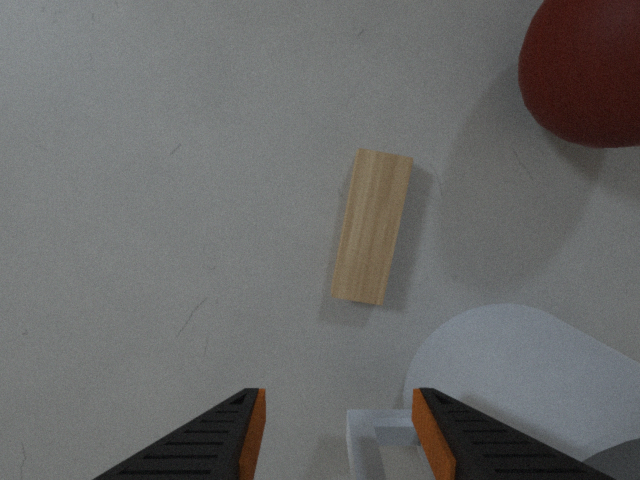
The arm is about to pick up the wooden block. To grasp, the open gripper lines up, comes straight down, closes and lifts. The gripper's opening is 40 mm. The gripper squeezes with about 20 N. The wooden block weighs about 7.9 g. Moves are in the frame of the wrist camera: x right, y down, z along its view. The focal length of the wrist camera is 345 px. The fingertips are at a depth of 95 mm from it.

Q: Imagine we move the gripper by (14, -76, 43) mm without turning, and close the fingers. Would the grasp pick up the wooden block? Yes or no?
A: Yes

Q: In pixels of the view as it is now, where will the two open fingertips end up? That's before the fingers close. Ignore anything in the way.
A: (319, 161) and (419, 162)

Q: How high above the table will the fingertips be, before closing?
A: 3 mm
